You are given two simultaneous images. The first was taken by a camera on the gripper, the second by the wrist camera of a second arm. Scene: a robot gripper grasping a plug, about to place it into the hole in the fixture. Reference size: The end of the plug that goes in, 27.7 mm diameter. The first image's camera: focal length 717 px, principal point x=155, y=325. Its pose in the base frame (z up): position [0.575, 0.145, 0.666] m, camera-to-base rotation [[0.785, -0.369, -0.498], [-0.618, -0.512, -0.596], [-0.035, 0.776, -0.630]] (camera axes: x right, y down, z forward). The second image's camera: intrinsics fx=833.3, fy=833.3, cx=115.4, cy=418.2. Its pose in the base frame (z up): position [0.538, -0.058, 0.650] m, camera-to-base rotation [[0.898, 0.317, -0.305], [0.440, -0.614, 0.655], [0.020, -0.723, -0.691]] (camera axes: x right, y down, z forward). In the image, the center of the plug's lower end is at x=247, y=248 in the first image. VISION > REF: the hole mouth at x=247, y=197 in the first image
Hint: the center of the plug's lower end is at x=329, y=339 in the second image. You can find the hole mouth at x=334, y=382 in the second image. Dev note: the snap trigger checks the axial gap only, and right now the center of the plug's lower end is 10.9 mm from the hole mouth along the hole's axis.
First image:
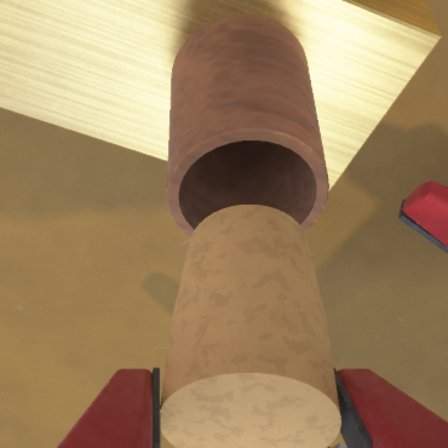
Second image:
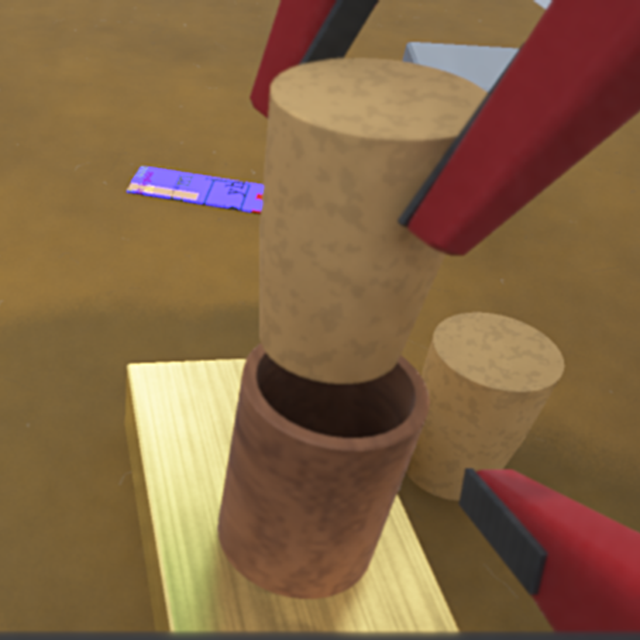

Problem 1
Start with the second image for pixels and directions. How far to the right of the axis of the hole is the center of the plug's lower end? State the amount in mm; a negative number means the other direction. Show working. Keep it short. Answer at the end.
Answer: Leading end at x=329, y=339, hole at x=334, y=382
Gap along the axis ≈ 10.9 mm
Pushed straight in, it lands at x=317, y=388
Its miss has a component of 15.8 px left
Scale that way ≈ 5.83 px/mm
Offset = 15.8 / 5.83 = 2.7 mm
Answer: -2.7
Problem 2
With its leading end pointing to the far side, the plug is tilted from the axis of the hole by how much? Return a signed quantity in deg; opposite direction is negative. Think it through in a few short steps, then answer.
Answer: If it were straight, the plug would be seen about 53° from end-on
It's seen about 55° from end-on
Its rear end leans 55 - 53 = 2° to the far side, so its leading end points to the near side
Answer: -2
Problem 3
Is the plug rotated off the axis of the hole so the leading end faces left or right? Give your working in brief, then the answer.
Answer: Leading end at x=329, y=339
30 mm back along its center line: x=365, y=169
If it were straight, that would be at x=371, y=172
The difference has a component of 6.8 px left
At about 7.23 px/mm, that's 6.8 / 7.23 = 0.9 mm
Its rear end leans asin(0.9 / 30) = 2° that way, so its leading end points right
Answer: Right
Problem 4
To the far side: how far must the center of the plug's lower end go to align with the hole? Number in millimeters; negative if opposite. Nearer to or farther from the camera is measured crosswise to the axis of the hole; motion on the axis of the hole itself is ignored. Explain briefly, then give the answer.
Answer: The second image: leading end at x=329, y=339, hole at x=334, y=382
The first image: leading end at x=247, y=248, hole at x=247, y=197
Let g be the gap along the axis, d the offset away from the second image's camera, and s the offset to the right in the second image
s ≈ -2.7 mm
In the second image it looks 6.7 mm out along the axis: 0.77 g + 0.63 d + 0.01 s = 6.7
In the first image it looks 10.0 mm out along the axis: 0.66 g - 0.61 d - 0.45 s = 10.0
Solving: g = 10.9 mm, d = -2.6 mm
Answer: 2.6
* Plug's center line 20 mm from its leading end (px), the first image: x=248, y=327
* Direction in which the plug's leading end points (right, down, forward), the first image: [0.08, -0.77, 0.63]
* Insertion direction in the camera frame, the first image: [0.04, -0.78, 0.63]
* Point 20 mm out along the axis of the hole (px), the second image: x=360, y=288
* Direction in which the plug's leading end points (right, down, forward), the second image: [0.00, 0.75, 0.66]
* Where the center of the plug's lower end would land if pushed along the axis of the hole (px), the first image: x=245, y=211
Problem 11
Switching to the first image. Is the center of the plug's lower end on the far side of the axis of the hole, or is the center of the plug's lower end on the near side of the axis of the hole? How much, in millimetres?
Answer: Far side, 3.8 mm
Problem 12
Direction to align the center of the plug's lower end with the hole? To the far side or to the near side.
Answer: Near side
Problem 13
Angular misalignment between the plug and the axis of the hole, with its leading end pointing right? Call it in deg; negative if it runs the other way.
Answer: 2
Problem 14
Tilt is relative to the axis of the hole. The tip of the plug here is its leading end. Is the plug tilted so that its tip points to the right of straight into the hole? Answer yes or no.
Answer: yes
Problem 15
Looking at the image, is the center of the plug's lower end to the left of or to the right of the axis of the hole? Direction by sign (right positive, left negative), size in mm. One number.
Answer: -0.6
